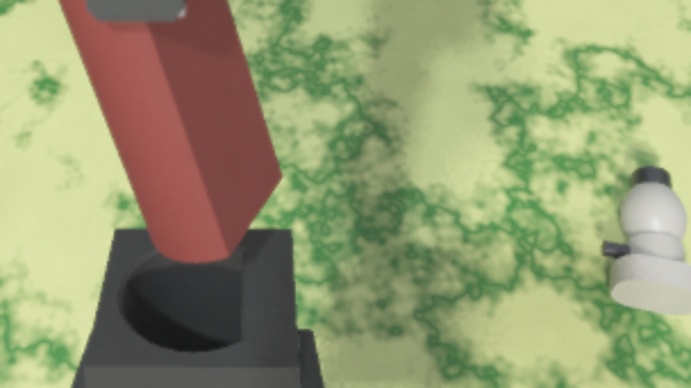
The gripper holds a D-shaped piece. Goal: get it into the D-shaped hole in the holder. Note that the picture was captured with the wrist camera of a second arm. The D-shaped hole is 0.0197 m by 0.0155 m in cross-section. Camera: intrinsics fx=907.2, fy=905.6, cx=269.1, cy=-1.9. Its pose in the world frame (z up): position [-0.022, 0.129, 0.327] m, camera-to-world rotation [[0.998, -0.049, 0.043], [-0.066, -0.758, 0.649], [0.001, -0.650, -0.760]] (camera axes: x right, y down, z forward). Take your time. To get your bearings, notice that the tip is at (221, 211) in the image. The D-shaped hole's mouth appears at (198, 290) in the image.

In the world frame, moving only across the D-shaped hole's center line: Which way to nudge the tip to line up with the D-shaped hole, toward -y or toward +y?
-y
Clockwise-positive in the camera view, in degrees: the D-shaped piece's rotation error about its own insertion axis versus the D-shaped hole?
27°
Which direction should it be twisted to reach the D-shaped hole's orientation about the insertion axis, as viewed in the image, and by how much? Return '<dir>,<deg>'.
counterclockwise,27
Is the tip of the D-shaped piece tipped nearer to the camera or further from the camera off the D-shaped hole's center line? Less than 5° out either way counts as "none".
none
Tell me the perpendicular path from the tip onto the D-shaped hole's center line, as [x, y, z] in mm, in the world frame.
[-3.1, -4.9, 2.4]
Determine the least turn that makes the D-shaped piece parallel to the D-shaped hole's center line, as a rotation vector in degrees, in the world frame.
[2, 14, -7]
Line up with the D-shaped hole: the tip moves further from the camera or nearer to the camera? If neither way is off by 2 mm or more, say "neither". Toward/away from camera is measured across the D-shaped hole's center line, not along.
nearer
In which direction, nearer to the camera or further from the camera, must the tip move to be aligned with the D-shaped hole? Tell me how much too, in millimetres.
5.4 mm nearer
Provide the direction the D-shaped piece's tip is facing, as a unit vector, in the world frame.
[0.23, -0.45, -0.86]
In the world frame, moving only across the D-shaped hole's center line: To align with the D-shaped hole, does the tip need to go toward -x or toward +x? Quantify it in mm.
3.1 mm -x
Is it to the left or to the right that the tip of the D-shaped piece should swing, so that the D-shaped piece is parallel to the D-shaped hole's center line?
left
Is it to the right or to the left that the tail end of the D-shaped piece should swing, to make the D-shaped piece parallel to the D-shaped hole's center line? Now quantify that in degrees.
16° right
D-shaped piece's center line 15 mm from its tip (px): (188, 116)
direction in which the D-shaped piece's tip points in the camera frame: [0.26, 0.89, 0.38]
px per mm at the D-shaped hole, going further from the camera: 5.4
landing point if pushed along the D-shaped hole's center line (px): (221, 261)
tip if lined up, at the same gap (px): (197, 239)
